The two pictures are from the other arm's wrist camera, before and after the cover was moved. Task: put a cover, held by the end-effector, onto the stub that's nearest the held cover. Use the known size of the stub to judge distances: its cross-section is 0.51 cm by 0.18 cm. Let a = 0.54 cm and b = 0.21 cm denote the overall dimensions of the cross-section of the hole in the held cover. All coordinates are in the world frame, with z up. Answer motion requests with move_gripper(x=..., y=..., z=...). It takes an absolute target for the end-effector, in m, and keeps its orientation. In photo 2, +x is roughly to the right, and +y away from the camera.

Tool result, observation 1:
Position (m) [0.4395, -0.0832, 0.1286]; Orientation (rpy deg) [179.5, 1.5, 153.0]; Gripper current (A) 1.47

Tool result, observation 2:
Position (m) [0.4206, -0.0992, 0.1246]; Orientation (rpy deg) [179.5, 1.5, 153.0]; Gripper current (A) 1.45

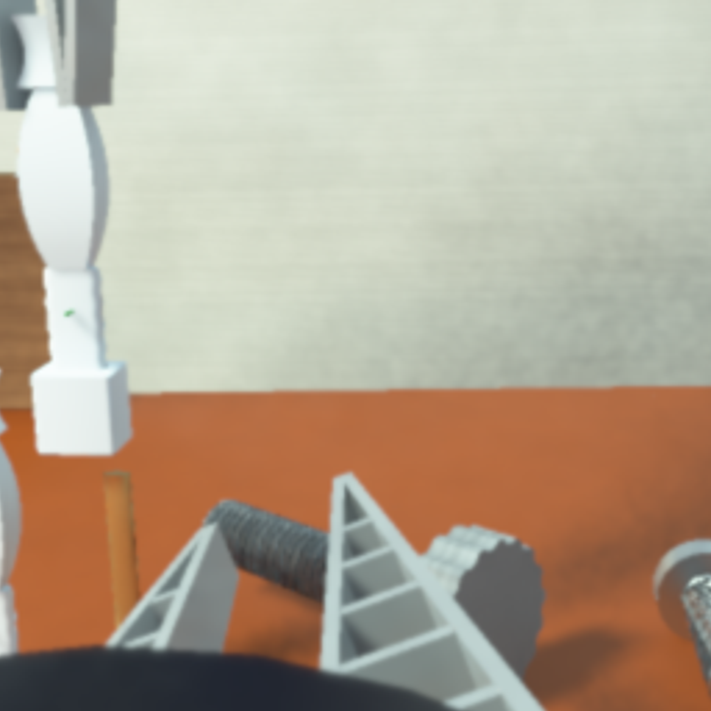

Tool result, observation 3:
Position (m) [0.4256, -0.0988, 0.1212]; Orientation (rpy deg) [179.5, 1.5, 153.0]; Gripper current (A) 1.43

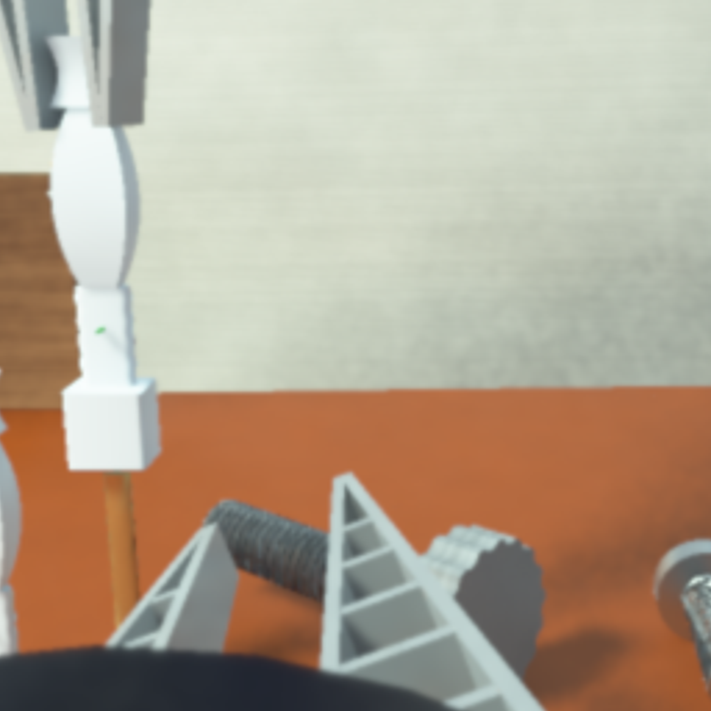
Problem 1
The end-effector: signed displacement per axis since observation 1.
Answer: [-0.0139, -0.0156, -0.0074]
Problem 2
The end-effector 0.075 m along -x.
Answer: move_gripper(x=0.3506, y=-0.0988, z=0.1212)
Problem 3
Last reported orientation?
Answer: [179.5, 1.5, 153.0]
